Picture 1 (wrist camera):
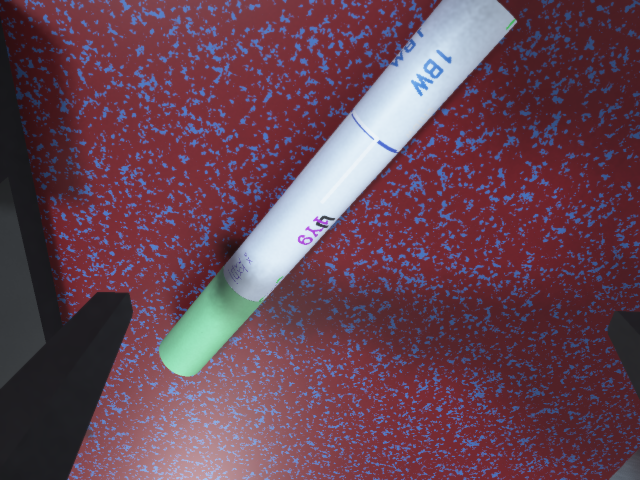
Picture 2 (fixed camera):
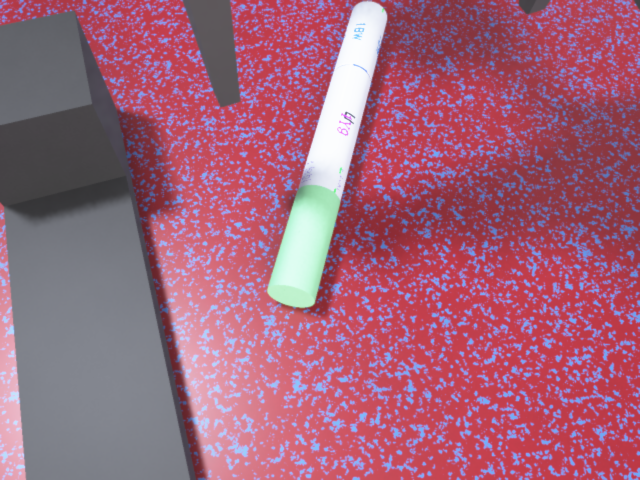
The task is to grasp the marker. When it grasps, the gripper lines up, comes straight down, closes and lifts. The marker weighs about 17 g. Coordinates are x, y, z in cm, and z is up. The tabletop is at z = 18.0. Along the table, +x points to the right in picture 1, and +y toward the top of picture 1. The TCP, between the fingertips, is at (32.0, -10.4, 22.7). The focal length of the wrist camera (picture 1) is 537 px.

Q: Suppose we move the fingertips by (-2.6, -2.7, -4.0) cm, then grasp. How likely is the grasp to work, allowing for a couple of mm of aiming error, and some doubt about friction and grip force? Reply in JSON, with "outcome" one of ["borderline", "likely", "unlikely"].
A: {"outcome": "borderline"}

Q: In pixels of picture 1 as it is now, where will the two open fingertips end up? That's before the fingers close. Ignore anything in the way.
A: (105, 287) and (444, 300)
